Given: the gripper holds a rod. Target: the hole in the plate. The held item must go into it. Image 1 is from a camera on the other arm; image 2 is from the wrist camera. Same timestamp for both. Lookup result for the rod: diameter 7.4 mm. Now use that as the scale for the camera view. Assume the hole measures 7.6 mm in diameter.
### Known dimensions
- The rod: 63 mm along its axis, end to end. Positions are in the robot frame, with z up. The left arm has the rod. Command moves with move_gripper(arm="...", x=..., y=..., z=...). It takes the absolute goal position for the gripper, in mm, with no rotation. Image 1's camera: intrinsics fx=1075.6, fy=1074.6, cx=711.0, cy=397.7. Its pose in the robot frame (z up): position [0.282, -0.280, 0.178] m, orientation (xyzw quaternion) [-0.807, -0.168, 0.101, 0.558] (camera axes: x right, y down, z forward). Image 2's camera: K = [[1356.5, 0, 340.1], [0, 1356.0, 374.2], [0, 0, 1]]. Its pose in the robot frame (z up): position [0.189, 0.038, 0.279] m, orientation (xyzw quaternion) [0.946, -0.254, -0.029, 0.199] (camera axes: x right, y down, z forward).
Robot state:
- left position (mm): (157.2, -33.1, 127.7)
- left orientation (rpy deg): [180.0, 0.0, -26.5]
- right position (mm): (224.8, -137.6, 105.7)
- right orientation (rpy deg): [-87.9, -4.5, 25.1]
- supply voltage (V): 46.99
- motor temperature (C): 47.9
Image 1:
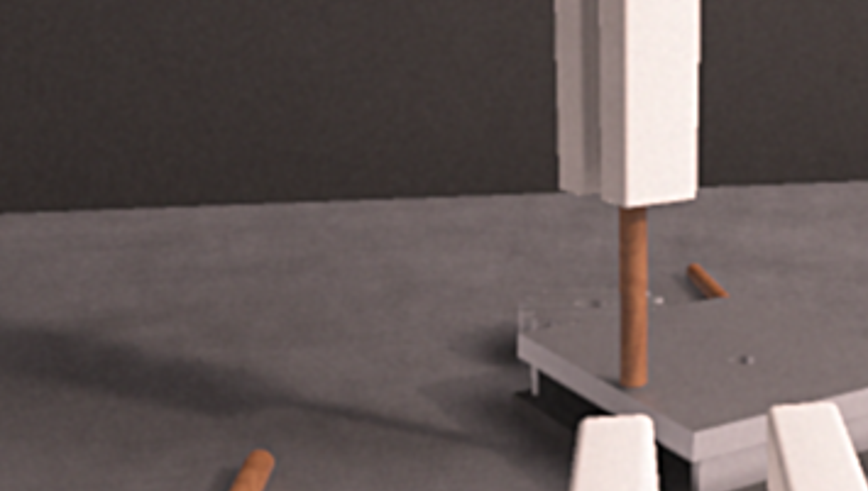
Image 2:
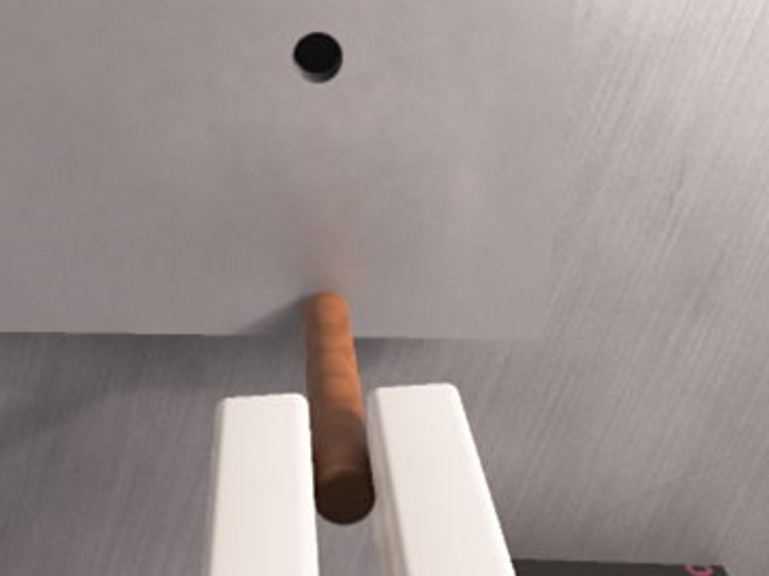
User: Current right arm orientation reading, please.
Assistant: [-87.9, -4.5, 25.1]
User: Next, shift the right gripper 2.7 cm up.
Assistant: move_gripper(arm="right", x=224.8, y=-137.6, z=132.7)
